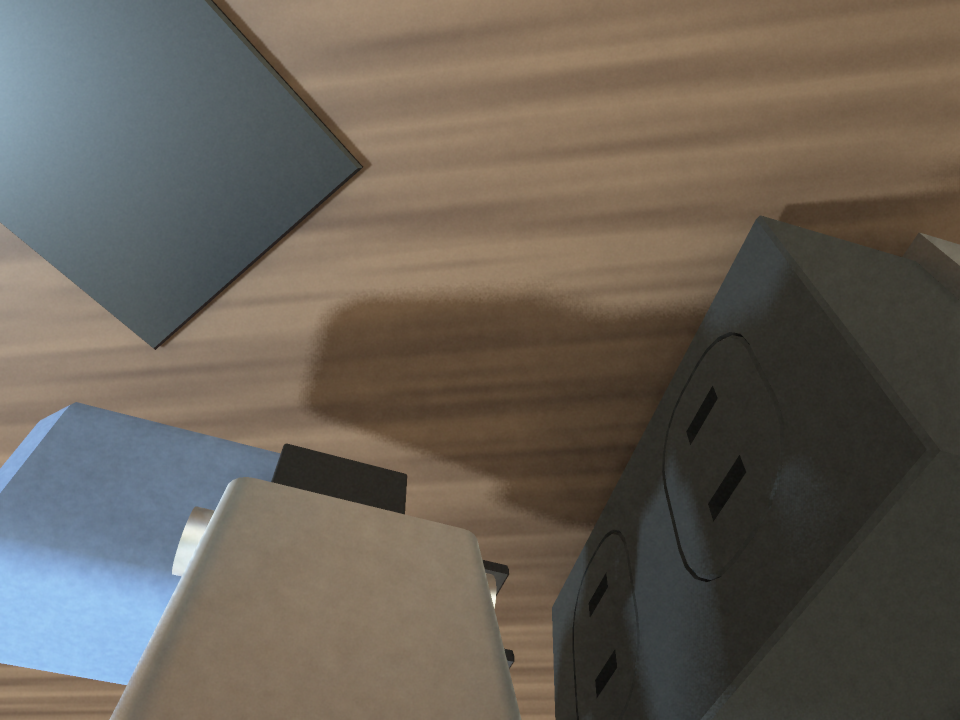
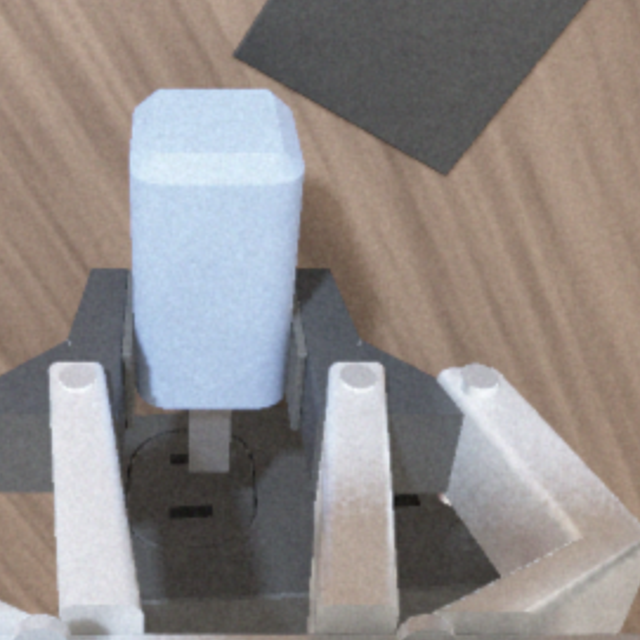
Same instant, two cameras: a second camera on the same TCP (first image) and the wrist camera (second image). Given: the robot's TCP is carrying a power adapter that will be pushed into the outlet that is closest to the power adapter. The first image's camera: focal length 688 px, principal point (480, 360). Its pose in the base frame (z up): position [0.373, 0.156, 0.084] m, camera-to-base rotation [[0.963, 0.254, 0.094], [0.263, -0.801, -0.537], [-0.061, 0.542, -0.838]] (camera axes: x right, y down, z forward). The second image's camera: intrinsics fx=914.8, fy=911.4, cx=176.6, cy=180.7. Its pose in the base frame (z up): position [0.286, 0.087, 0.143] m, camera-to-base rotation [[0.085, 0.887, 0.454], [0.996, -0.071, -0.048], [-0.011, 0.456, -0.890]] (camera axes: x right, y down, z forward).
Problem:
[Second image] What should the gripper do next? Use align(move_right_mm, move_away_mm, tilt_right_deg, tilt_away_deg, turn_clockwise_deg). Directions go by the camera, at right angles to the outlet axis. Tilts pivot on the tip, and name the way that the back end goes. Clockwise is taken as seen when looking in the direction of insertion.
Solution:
align(-3.6, 5.7, -5, 5, 0)

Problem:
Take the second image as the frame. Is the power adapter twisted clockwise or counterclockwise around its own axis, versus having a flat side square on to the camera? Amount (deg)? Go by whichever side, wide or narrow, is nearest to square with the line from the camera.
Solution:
3° counterclockwise
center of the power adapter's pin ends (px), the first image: (503, 625)
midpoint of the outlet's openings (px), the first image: (601, 632)
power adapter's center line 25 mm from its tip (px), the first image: (313, 584)
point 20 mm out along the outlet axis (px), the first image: (465, 601)
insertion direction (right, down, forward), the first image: [0.96, 0.25, 0.09]
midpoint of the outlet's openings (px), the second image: (190, 484)
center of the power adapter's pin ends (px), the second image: (207, 439)
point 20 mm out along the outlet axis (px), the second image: (181, 397)
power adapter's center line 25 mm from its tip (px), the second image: (210, 323)
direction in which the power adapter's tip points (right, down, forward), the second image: [0.00, 0.85, 0.52]
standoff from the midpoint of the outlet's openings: 15 mm
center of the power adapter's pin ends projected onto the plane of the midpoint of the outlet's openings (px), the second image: (213, 506)
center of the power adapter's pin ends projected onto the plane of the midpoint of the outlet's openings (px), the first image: (616, 650)
